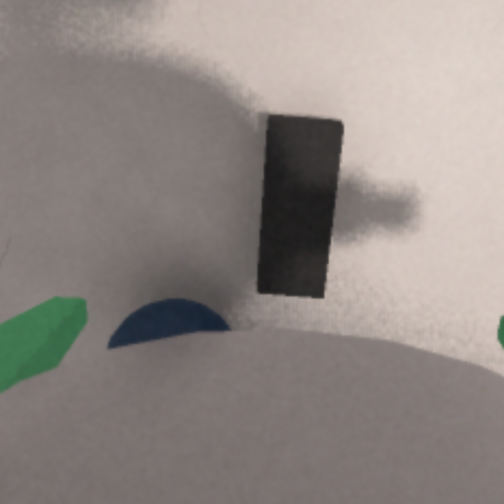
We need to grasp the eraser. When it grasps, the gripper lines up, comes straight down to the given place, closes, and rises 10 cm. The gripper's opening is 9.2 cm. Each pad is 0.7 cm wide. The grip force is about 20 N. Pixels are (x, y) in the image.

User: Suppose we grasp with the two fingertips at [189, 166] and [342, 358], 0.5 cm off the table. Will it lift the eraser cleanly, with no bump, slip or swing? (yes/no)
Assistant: no
